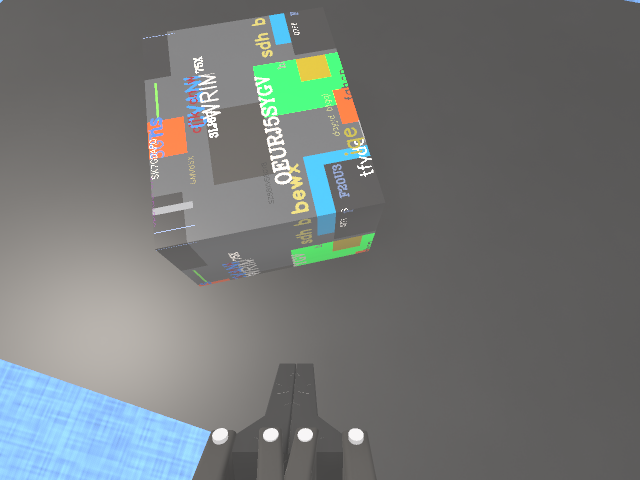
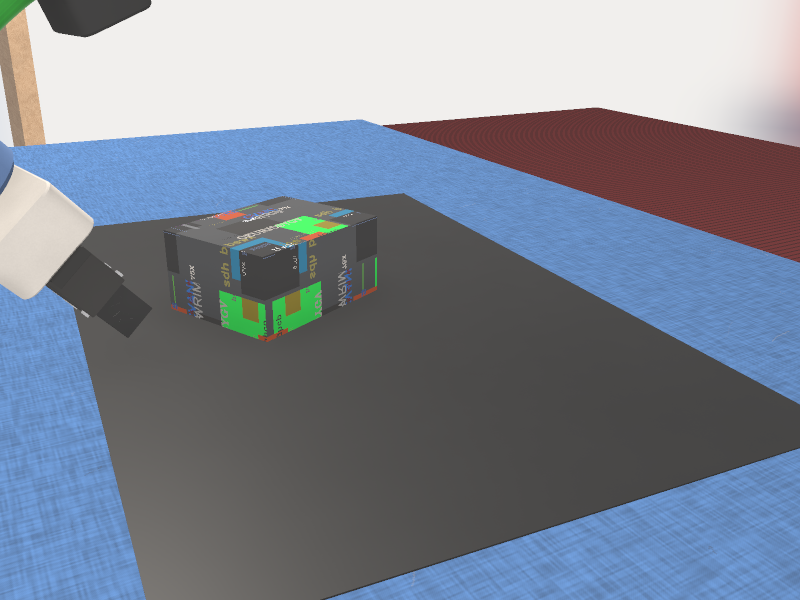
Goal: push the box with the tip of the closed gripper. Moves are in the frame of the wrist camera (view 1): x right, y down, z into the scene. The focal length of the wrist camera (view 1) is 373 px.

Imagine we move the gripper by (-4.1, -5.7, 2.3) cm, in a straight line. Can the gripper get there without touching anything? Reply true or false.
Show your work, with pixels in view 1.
Path of the gripper's tip: (296, 385) to (211, 242)
Height above the table: 2.2 cm to 2.2 cm
After 5.2 cm, a finger hits the box at (218, 260).
Answer: false
